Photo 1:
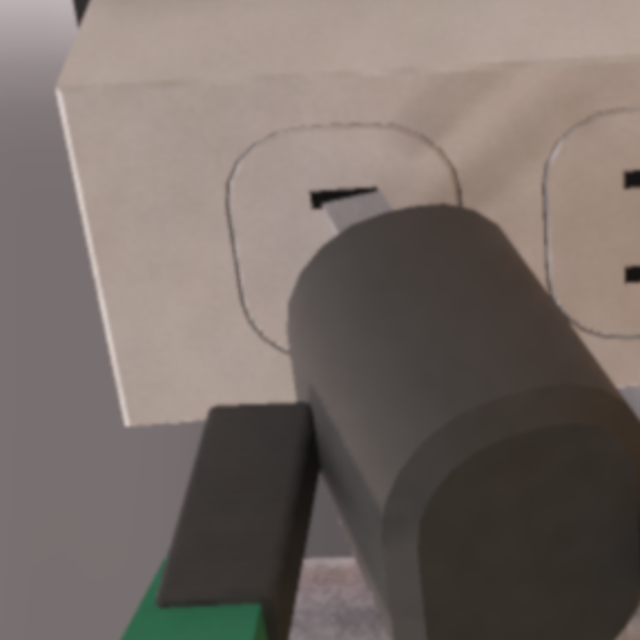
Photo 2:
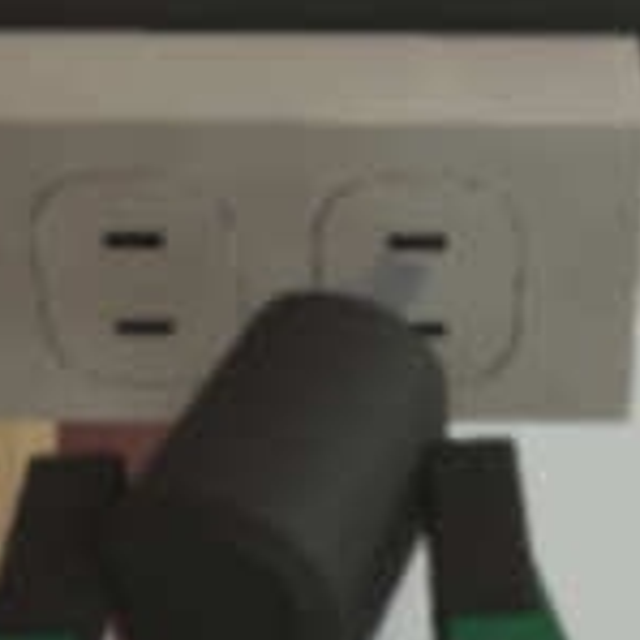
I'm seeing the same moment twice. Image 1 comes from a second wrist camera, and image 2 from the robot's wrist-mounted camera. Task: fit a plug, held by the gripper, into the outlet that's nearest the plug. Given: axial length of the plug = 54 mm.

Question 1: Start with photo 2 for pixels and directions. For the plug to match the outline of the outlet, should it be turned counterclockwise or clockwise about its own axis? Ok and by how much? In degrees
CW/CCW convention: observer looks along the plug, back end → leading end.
0°

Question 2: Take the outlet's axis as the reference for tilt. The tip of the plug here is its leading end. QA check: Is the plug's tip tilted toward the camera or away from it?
The tip is tilted 3° toward the camera.

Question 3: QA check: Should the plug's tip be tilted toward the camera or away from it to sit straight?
The tip should be tilted 3° away from the camera.

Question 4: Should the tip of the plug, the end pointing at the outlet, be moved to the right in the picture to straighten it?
No

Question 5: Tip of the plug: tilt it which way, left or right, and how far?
18° to the left

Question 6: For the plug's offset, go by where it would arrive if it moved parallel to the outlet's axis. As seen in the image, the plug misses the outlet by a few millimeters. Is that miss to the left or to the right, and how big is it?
To the left, 1.0 mm

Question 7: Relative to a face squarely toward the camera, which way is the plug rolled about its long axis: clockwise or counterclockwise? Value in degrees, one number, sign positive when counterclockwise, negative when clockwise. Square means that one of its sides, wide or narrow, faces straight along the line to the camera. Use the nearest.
25

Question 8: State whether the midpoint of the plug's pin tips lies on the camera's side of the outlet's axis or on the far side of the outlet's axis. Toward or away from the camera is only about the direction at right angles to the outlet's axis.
far side

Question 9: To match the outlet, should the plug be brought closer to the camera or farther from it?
Closer

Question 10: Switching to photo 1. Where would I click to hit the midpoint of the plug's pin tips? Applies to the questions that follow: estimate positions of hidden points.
x=357, y=252

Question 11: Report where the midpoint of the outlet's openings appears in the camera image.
x=349, y=247

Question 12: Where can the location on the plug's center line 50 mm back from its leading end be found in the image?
x=518, y=538

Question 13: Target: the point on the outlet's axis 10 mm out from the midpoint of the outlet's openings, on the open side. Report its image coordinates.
x=345, y=300

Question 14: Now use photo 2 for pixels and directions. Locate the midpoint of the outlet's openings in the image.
x=417, y=286

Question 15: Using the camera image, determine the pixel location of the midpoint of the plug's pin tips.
x=408, y=307

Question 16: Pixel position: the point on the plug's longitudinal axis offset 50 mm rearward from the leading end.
x=228, y=612

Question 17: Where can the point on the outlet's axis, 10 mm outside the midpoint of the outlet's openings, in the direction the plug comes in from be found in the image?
x=415, y=334

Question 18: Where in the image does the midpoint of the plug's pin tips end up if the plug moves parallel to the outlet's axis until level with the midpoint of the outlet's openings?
x=409, y=294

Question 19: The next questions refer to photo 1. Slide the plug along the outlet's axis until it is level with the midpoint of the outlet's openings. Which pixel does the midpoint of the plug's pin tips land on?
x=358, y=237

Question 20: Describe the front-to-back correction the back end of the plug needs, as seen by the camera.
Leaning away from the camera

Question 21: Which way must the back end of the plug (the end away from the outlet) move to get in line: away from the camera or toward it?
Away from the camera
